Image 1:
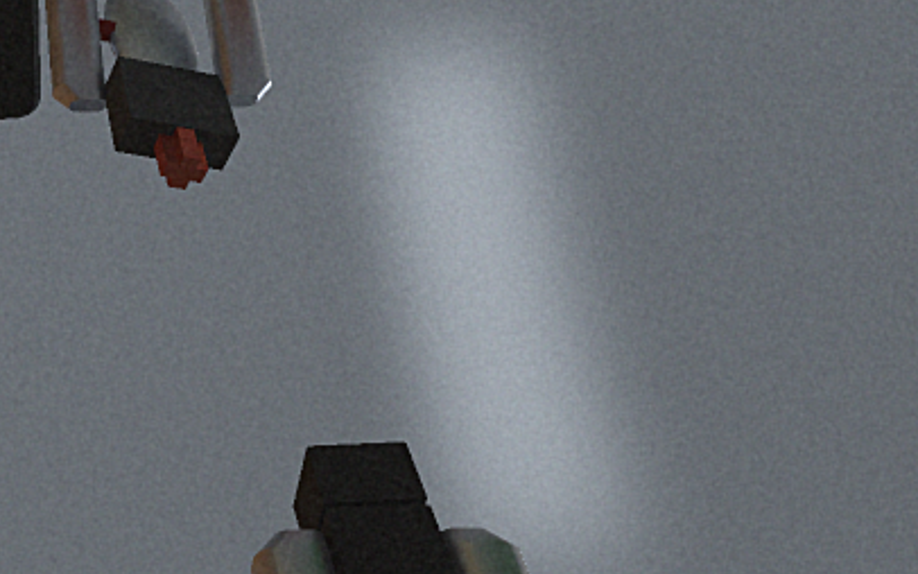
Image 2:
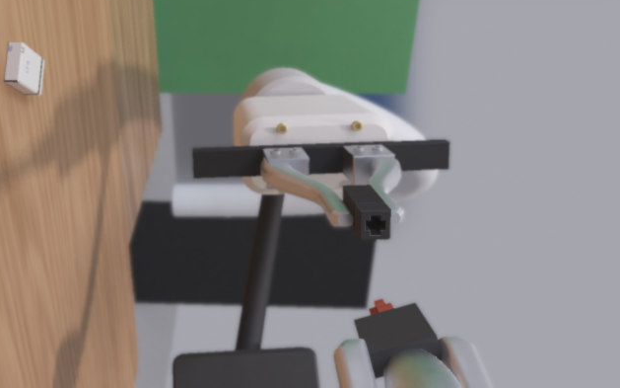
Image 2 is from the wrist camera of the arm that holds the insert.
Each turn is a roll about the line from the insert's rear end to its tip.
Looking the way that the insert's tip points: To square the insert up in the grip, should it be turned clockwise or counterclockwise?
Clockwise

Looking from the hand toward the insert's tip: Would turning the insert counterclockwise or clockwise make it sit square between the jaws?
Clockwise
